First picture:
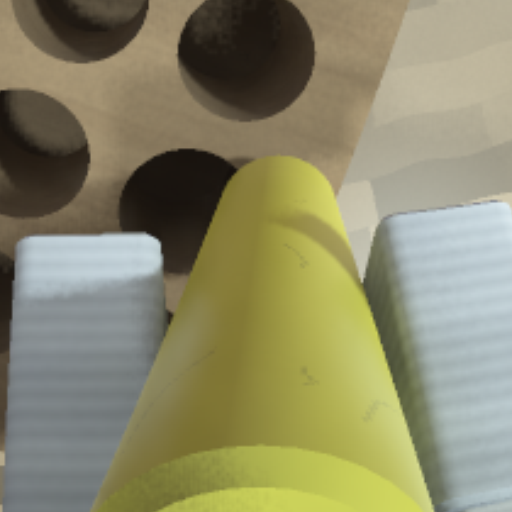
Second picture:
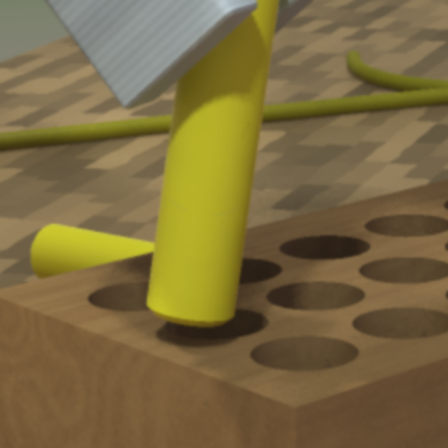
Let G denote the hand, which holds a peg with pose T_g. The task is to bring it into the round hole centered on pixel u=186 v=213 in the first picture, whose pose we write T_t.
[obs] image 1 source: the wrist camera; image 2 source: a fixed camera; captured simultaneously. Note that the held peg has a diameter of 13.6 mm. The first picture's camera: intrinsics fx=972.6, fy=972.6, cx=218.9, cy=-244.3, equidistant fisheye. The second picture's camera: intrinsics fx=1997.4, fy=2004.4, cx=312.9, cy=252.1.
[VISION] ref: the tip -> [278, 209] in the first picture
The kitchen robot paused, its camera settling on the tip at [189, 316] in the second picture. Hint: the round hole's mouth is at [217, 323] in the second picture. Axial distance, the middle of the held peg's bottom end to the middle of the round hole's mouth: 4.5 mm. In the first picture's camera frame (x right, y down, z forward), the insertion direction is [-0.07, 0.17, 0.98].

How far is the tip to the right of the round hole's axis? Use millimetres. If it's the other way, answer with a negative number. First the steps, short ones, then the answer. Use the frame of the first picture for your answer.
Tip at [278, 209], round hole at [186, 213]
Gap along the axis ≈ 4.5 mm
Pushed straight in, it lands at [273, 199]
Its miss has a component of 87.1 px to the right
Scale that way ≈ 8.26 px/mm
Offset = 87.1 / 8.26 = 10.5 mm
Answer: 10.5

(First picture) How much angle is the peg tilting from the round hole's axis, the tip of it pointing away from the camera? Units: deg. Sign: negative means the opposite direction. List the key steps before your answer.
If it were straight, the peg would be seen about 19° from end-on
It's seen about 10° from end-on
Its rear end leans 19 - 10 = 9° nearer to the camera, so its tip points further from the camera
Answer: 9

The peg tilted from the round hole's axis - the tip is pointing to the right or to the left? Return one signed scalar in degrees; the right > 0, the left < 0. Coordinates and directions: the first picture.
6
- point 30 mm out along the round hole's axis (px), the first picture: [199, 306]
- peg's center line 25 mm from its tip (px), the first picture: [276, 256]
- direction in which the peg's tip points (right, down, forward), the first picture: [0.07, 0.28, 0.96]
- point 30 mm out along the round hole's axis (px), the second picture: [210, 139]
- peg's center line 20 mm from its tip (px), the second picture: [207, 189]
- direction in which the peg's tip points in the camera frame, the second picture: [-0.15, 0.97, 0.21]
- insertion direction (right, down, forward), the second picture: [0.02, 0.96, 0.27]
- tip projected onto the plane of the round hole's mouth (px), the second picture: [190, 343]
